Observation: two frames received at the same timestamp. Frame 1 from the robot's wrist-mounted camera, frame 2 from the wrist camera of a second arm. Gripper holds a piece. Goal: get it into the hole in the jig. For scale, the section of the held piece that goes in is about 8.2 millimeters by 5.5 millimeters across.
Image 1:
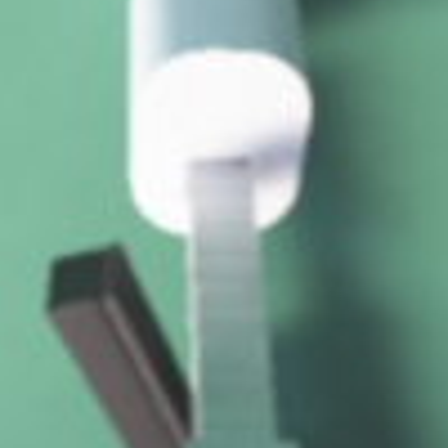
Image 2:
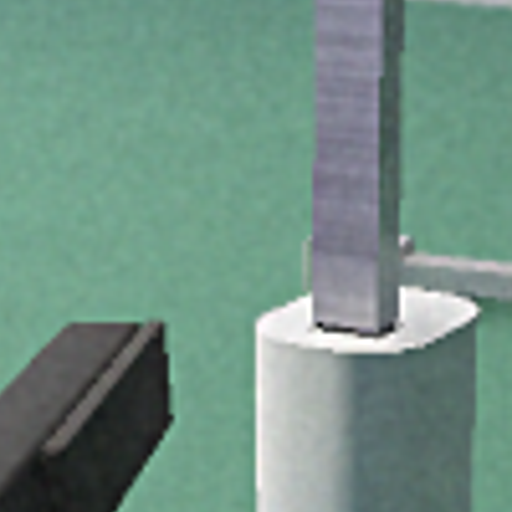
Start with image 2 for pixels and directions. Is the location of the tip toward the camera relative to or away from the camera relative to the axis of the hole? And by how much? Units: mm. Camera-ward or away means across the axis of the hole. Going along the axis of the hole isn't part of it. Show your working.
Image 2: tip at (355, 324), hole at (356, 327)
Image 1: tip at (219, 177), hole at (220, 180)
Let g be the gap along the axis, d the offset away from image 2's camera, and s the offset to the right in image 2
s ≈ 0.0 mm
In image 2 it looks 0.3 mm out along the axis: 0.96 g + 0.28 d = 0.3
In image 1 it looks -0.3 mm out along the axis: 0.62 g - 0.73 d - 0.27 s = -0.3
Solving: g = 0.2 mm, d = 0.5 mm
So: 0.5 mm away
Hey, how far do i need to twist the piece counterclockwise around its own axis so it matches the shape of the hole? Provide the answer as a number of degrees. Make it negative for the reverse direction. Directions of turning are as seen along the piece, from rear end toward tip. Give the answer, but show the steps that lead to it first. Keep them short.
Across its tip, its midline runs from (324, 319) to (387, 329)
Matched to the hole, that would run from (324, 319) to (387, 329)
So it's rolled about 0°
So: 0
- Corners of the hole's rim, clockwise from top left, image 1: (186, 158), (259, 159), (253, 201), (183, 199)
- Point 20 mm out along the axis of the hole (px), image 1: (227, 287)
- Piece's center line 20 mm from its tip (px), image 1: (225, 284)
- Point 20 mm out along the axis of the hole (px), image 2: (357, 155)
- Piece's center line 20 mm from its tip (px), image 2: (357, 152)
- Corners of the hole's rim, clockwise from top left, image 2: (305, 328), (334, 314), (405, 325), (379, 340)
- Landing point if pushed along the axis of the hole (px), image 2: (355, 325)
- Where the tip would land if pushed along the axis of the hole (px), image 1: (218, 177)
